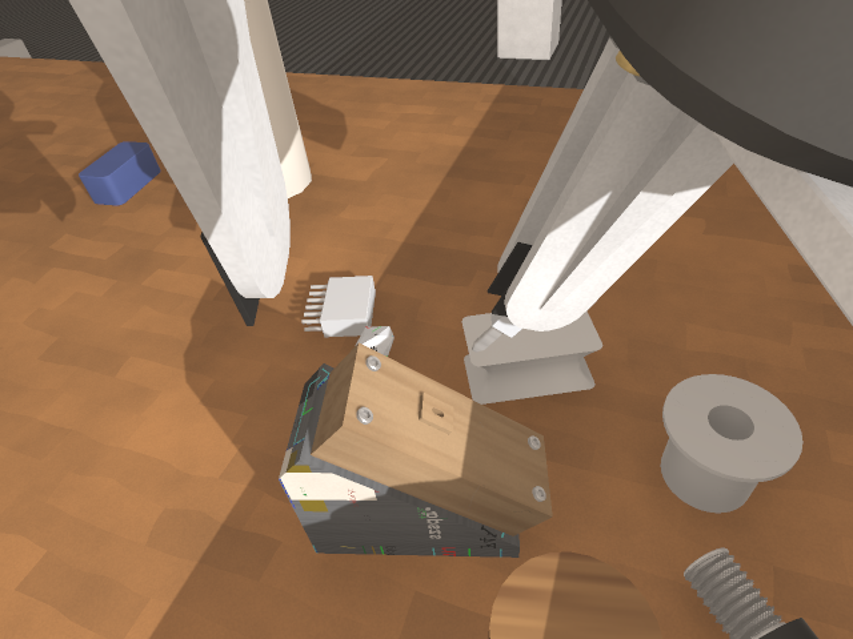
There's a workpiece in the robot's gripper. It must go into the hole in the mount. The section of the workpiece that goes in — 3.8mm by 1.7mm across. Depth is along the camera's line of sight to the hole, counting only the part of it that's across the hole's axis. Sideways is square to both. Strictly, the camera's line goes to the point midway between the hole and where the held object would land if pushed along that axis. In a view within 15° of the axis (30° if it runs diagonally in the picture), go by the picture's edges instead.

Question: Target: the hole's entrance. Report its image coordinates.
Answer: (438, 412)
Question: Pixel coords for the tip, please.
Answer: (473, 350)
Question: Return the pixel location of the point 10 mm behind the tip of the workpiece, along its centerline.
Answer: (498, 328)
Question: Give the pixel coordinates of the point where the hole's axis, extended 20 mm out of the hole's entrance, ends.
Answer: (481, 378)
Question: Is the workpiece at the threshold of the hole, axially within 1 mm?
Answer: No
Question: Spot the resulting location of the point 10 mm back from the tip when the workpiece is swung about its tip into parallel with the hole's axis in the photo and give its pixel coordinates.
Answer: (498, 330)
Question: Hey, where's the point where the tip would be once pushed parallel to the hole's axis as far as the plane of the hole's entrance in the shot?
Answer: (420, 395)
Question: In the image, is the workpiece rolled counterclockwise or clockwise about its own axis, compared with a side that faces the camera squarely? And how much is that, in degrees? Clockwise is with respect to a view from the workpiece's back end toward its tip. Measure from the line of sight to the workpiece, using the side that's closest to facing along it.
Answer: Can't tell exactly from this view: probably between 25 degrees counterclockwise and 61 degrees counterclockwise. I'd look again from closer, or from another side.
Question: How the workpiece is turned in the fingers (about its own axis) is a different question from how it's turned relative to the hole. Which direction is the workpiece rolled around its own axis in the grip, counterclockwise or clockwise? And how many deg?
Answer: Can't tell exactly from this view: probably between 27 degrees clockwise and 10 degrees counterclockwise. A closer look or another angle would help.
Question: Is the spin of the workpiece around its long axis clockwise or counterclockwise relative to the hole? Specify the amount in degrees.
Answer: Can't tell exactly from this view: somewhere between 24 degrees clockwise and 12 degrees counterclockwise. I'd look again from closer, or from another side.
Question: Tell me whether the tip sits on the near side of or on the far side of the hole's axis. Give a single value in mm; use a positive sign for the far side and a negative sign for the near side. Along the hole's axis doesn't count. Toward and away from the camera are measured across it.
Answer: -1.7
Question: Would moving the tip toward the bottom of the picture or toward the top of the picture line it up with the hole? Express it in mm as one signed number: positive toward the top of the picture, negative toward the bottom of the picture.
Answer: -7.1
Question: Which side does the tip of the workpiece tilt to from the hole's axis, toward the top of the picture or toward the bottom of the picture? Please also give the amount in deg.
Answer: 2 degrees down
